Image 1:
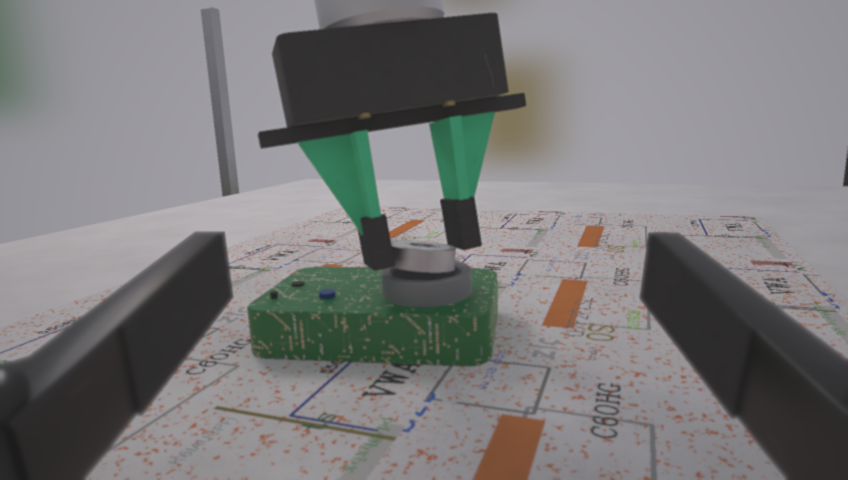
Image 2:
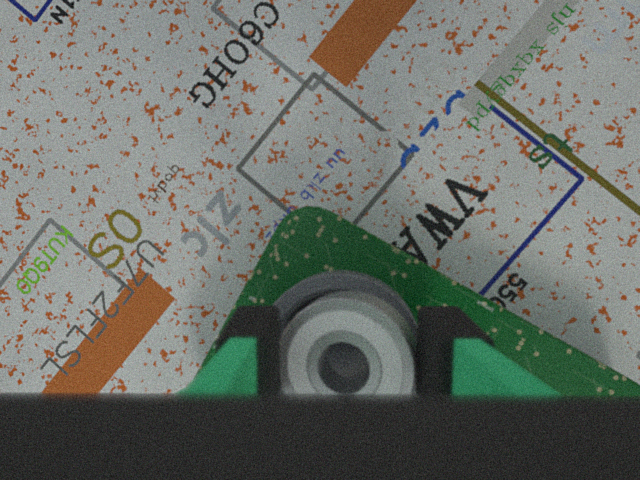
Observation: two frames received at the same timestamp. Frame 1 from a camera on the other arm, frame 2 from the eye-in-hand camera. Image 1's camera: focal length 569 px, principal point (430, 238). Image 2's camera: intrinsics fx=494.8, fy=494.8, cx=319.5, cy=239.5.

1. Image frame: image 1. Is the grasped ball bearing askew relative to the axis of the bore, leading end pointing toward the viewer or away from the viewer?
toward

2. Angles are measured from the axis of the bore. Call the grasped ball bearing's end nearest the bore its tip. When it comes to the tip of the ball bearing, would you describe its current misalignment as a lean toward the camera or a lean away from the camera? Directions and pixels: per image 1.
Toward

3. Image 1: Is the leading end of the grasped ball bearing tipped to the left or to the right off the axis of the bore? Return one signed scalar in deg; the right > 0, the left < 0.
-7.1

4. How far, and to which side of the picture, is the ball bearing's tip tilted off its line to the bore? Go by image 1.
7.1° to the left

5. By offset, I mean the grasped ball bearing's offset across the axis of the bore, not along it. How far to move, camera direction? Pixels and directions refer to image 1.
2.4 mm away from the camera.
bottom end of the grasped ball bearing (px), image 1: (420, 265)
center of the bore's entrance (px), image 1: (426, 269)
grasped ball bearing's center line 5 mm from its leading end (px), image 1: (421, 254)
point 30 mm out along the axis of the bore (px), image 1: (423, 200)
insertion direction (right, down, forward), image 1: [0.04, 0.97, 0.22]
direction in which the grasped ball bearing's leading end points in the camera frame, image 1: [-0.09, 0.99, 0.11]
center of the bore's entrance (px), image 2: (338, 358)
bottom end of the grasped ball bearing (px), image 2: (351, 355)
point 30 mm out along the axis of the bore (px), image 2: (326, 404)
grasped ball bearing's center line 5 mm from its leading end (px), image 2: (347, 362)
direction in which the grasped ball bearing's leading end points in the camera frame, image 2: [0.25, -0.08, 0.96]
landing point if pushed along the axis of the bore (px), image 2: (352, 352)
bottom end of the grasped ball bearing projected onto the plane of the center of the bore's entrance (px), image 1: (420, 271)

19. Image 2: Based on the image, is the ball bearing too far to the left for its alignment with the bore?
No

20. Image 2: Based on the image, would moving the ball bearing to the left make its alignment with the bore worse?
No

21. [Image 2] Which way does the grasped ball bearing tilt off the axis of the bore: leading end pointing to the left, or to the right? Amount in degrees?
right, 8.6°
